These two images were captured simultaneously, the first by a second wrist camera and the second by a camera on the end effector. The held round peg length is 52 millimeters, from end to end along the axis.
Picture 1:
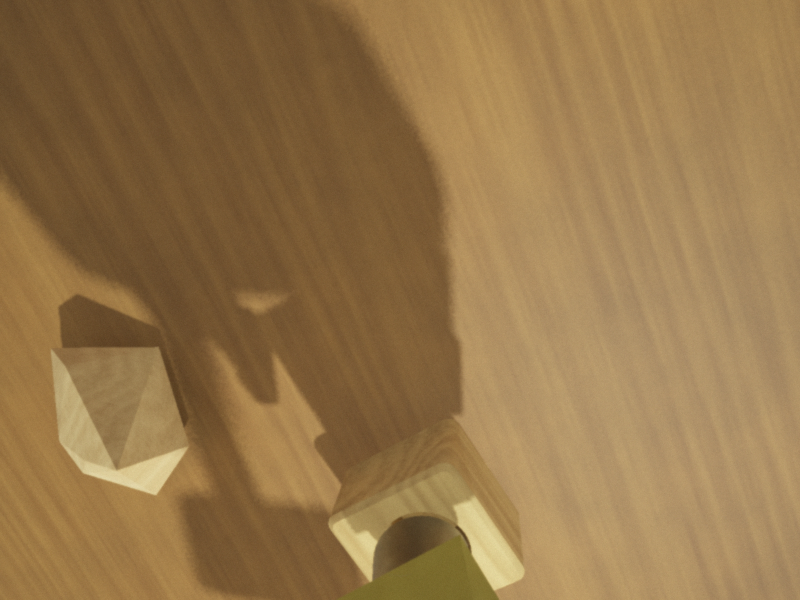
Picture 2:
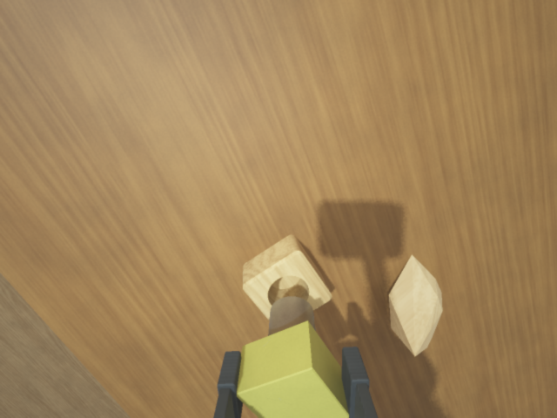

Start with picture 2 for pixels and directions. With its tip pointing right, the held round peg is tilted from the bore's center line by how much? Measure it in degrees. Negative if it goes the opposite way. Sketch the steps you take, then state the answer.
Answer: Tip at (291, 311)
50 mm back along its center line: (293, 402)
If it were straight, that would be at (310, 390)
The difference has a component of 19.7 px left
At about 2.41 px/mm, that's 19.7 / 2.41 = 8.2 mm
Its rear end leans asin(8.2 / 50) = 9° that way, so its tip points right
Answer: 9
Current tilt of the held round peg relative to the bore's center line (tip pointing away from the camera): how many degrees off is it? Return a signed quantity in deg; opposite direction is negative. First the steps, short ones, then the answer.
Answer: Tip at (291, 311)
50 mm back along its center line: (293, 402)
If it were straight, that would be at (310, 390)
The difference has a component of 8.4 px farther from the camera
At about 1.76 px/mm, that's 8.4 / 1.76 = 4.8 mm
Its rear end leans asin(4.8 / 50) = 6° that way, so its tip points closer to the camera
Answer: -6
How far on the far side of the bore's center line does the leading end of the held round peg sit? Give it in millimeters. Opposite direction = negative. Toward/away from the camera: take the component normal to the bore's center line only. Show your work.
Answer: Picture 2: tip at (291, 311), bore at (288, 294)
Picture 1: tip at (421, 556), bore at (425, 550)
Let g be the gap along the axis, d the offset away from picture 2's camera, and s the offset to the right in picture 2
s ≈ -0.7 mm
In picture 2 it looks 9.7 mm out along the axis: 0.59 g + 0.81 d = 9.7
In picture 1 it looks 1.6 mm out along the axis: 0.65 g - 0.73 d + 0.23 s = 1.6
Solving: g = 8.9 mm, d = 5.5 mm
Answer: 5.5
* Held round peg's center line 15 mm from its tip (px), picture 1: (424, 594)
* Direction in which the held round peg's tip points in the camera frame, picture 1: [-0.02, -0.18, 0.98]
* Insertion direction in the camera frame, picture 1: [0.12, -0.31, 0.94]
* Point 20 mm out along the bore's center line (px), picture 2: (294, 316)
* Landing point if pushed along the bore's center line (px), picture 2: (289, 301)
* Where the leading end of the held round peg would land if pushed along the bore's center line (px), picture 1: (424, 534)
